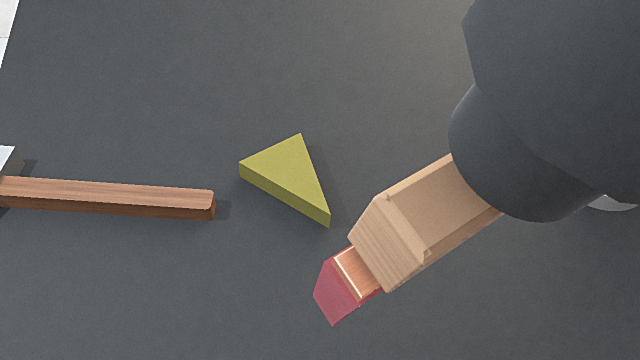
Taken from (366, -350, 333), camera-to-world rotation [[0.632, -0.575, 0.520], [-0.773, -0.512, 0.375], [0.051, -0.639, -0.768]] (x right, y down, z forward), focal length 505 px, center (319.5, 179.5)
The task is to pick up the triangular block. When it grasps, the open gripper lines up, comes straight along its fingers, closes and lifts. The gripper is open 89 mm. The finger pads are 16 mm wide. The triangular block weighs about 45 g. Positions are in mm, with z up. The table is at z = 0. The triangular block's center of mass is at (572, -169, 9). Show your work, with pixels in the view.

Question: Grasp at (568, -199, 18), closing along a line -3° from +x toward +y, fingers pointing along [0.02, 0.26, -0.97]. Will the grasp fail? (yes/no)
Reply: Open fingertips: (273, 222) and (349, 160)
Their height above the table: 18 mm
Way in: clear.
The fingers overlap it by 3 mm from their tips.
They meet a corner or a slope.
That's too steep for friction to hold.
Answer: yes
